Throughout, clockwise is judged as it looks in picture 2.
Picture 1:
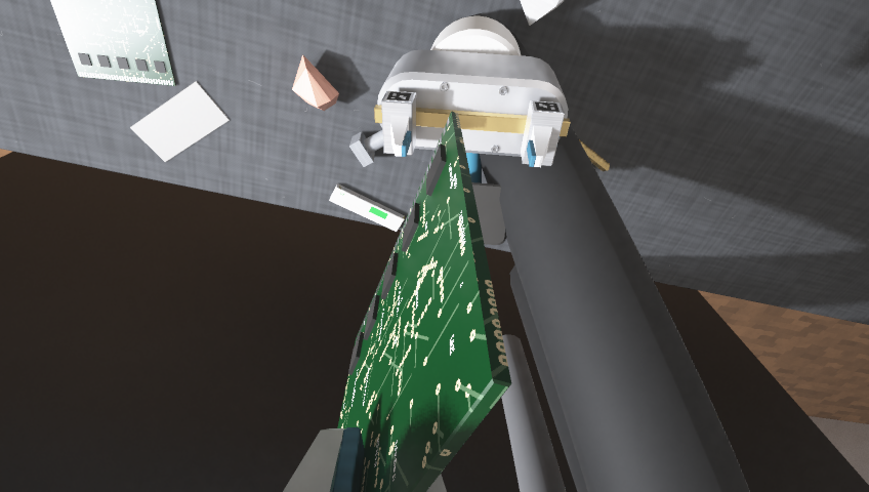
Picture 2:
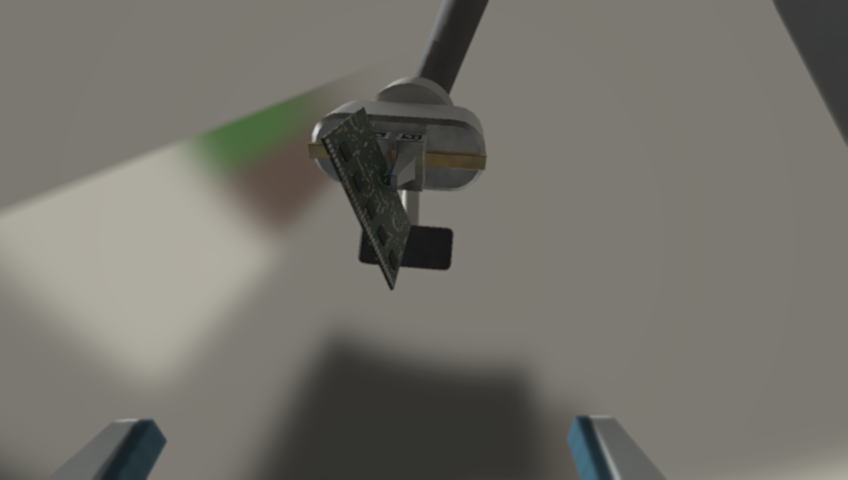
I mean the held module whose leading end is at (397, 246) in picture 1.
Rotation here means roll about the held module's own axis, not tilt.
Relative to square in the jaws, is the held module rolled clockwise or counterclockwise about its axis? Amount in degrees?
21.9 deg counterclockwise

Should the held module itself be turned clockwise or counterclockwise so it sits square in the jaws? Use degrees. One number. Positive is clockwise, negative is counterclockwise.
21.9

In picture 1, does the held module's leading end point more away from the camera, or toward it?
away
